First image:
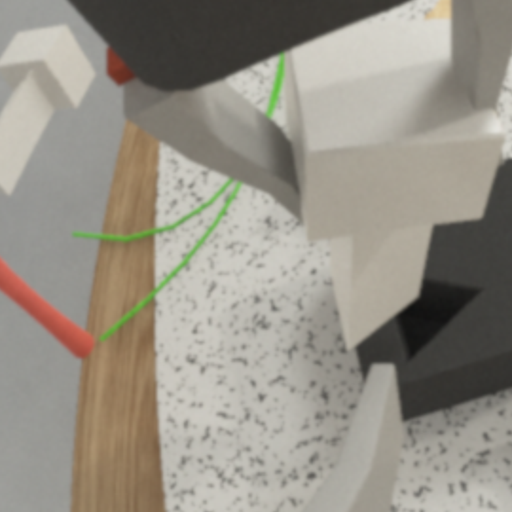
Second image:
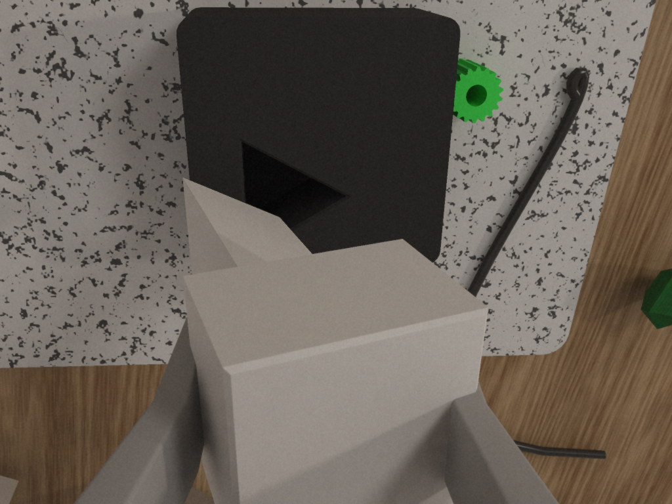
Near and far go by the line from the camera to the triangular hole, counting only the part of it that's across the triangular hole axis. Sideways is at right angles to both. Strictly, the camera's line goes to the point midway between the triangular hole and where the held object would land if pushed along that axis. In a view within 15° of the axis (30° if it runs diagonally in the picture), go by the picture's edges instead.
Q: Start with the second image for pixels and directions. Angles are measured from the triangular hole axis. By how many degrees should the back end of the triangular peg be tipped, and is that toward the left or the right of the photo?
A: 15°, toward the left.

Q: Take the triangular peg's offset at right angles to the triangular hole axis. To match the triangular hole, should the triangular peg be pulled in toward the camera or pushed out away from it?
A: Pulled in

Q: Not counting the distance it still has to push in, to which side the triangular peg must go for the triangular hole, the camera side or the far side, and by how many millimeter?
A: To the camera side, 2.0 mm.

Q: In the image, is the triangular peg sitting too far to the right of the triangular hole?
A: No
